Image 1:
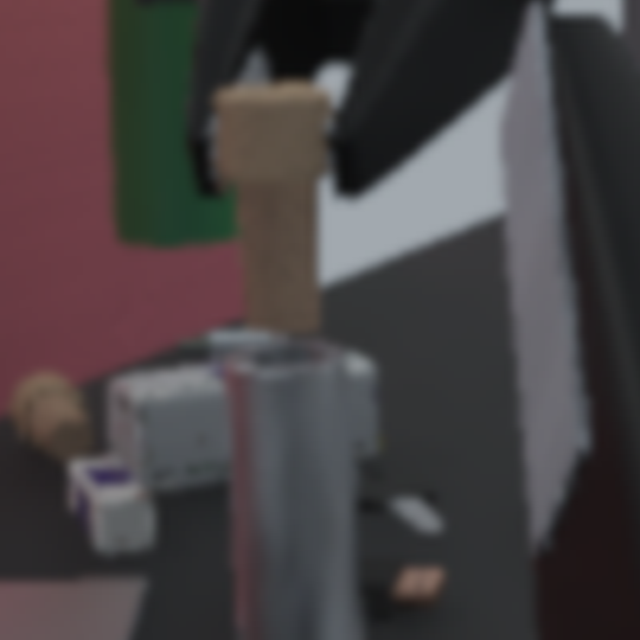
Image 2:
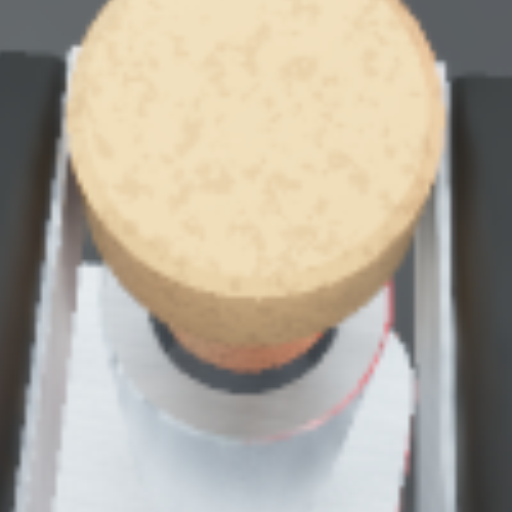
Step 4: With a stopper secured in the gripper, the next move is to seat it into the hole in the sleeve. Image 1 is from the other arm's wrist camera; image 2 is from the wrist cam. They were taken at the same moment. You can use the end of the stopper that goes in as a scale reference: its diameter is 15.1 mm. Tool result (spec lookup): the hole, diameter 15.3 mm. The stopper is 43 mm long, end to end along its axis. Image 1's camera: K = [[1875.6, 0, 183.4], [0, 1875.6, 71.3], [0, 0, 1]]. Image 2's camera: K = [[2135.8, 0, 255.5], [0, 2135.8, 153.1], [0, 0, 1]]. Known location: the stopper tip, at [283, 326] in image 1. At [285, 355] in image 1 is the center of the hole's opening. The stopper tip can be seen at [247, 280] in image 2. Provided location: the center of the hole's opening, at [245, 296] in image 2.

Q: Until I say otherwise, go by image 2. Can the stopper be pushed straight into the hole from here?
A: Yes. It's lined up and straight, so slide it straight in.
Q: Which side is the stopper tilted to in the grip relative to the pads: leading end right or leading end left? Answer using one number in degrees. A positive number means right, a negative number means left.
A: 0
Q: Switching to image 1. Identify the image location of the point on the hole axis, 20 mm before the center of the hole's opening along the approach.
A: [280, 248]
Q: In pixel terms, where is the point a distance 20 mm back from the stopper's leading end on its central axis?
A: [279, 218]
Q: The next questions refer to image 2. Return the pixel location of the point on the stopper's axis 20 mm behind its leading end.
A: [250, 213]
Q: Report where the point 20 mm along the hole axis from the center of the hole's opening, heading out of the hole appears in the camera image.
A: [250, 233]
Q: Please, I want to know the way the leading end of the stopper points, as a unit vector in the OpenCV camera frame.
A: [-0.01, 0.28, 0.96]
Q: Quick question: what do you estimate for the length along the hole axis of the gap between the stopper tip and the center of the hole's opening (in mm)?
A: 6
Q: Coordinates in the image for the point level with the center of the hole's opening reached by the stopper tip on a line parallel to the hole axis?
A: [246, 296]
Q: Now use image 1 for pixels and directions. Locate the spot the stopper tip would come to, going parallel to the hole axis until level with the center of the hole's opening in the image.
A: [285, 355]
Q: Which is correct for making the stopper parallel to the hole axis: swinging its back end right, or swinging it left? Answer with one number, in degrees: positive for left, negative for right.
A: 0
